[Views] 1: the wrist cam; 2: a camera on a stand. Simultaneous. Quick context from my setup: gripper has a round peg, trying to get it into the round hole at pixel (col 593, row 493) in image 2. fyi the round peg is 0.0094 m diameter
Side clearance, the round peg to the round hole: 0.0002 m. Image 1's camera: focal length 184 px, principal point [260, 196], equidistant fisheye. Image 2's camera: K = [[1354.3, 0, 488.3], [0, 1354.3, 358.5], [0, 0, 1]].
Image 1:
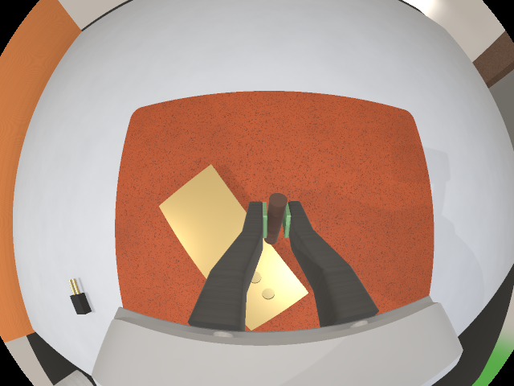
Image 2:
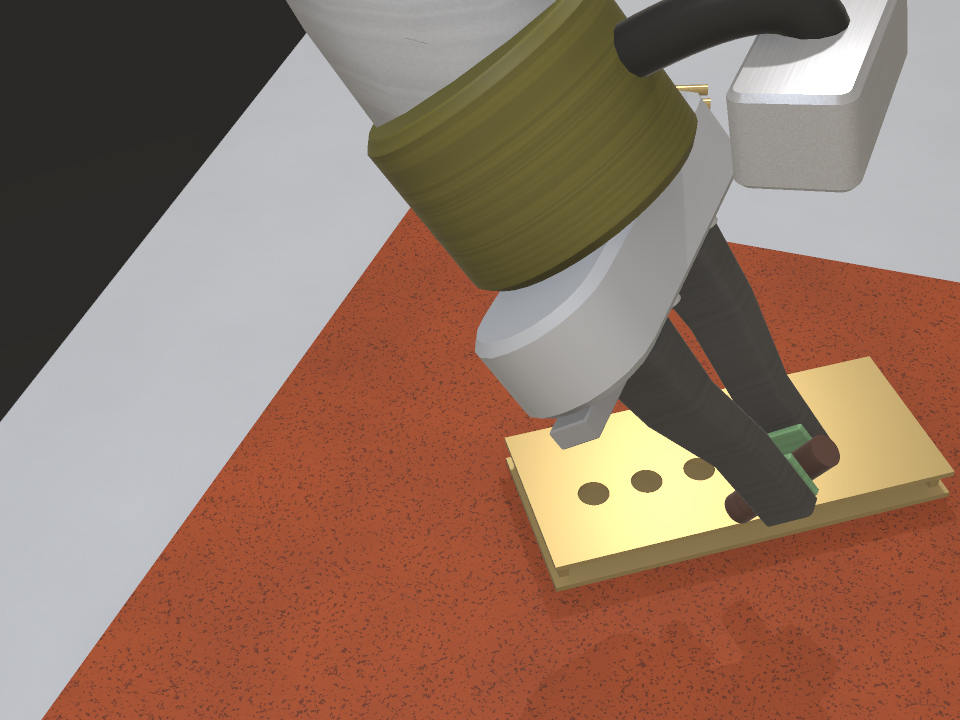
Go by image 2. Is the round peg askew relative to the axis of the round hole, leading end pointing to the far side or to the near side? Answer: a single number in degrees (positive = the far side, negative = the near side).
13.0

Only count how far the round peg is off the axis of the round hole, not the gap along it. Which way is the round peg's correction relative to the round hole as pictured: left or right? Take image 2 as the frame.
Left

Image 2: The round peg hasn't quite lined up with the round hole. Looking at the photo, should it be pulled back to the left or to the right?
It should be pulled back to the left.

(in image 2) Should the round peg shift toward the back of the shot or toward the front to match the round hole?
Toward the back
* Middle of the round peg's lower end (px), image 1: [270, 238]
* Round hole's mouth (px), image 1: [268, 293]
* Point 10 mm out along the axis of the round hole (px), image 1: [268, 298]
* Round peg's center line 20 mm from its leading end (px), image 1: [274, 221]
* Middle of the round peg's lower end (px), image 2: [738, 508]
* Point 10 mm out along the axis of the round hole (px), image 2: [593, 470]
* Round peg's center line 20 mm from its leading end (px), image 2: [780, 480]
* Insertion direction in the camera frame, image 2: [0.05, 0.75, 0.66]
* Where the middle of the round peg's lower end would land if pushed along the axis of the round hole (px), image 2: [735, 532]
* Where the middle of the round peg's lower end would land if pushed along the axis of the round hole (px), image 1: [270, 237]

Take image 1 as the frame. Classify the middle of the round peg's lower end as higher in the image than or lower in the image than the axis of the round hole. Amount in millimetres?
44.5 mm higher

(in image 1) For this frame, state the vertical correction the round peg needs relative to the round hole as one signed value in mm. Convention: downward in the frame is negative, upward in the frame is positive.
-44.5 mm

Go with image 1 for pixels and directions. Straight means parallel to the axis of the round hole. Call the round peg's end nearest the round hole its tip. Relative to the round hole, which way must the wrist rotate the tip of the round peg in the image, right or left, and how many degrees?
Right, 3.0 degrees

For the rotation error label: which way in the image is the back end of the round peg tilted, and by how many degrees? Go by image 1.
Right, 3.0°
